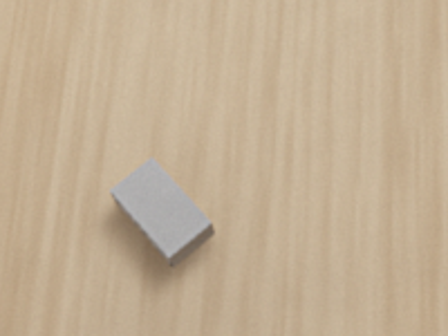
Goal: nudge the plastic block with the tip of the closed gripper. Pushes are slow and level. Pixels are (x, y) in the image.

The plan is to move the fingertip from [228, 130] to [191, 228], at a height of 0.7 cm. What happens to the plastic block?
It slides, and turns clockwise by about 35° (seen from above).
